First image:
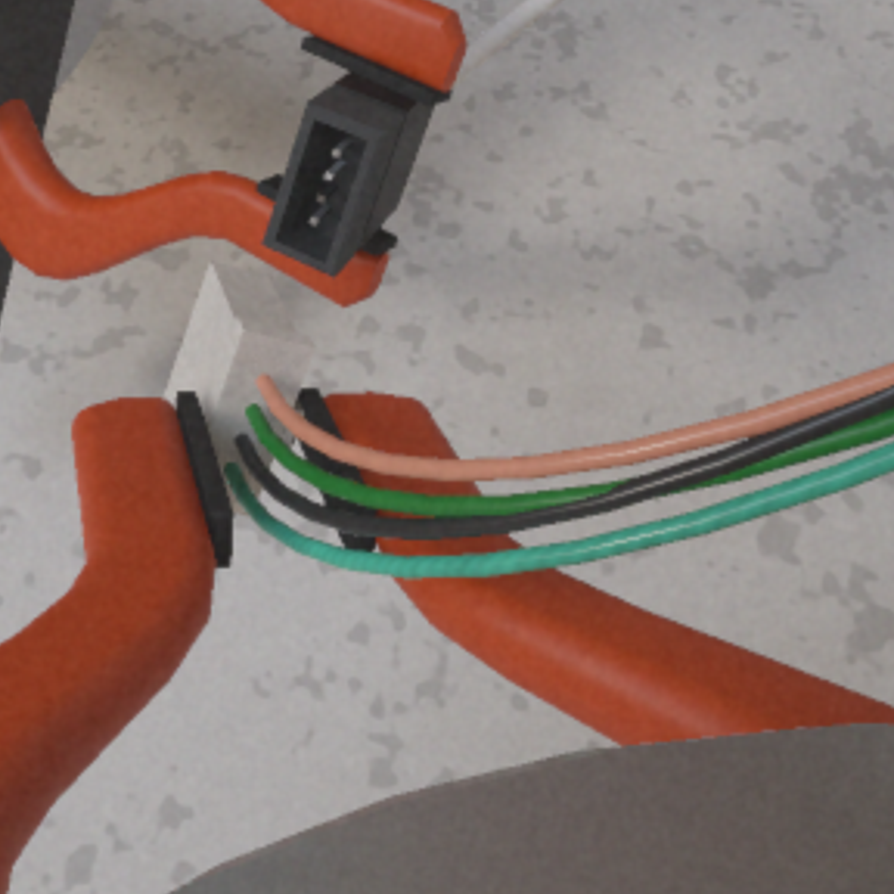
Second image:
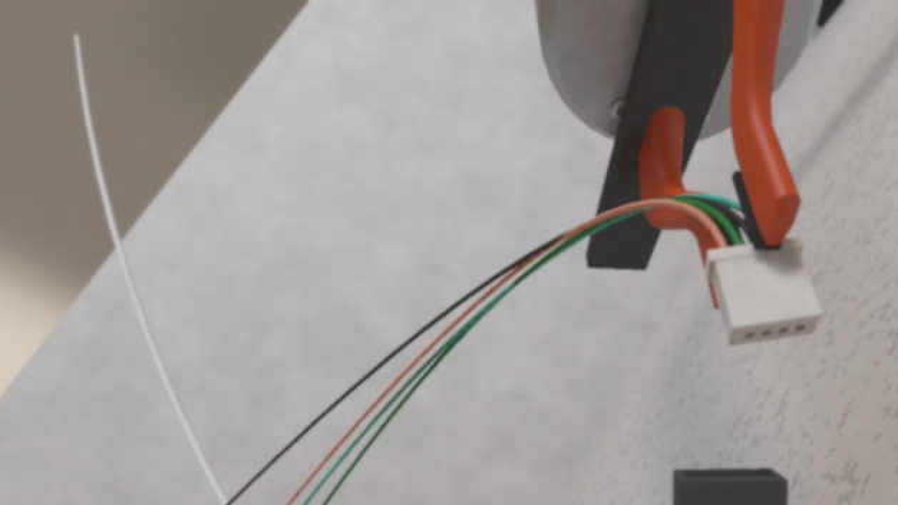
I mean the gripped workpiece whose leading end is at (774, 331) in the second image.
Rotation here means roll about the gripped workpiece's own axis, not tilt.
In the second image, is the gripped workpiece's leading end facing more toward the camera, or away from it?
Toward

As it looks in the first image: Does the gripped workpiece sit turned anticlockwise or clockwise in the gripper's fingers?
Clockwise

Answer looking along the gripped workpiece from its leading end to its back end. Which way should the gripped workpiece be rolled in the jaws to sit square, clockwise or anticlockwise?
Clockwise

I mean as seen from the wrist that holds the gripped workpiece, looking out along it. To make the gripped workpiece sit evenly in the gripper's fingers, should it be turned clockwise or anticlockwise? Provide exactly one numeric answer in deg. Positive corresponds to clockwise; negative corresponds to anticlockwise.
-16.4

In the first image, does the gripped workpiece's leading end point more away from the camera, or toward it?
Away

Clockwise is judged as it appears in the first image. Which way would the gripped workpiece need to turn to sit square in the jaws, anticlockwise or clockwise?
Anticlockwise
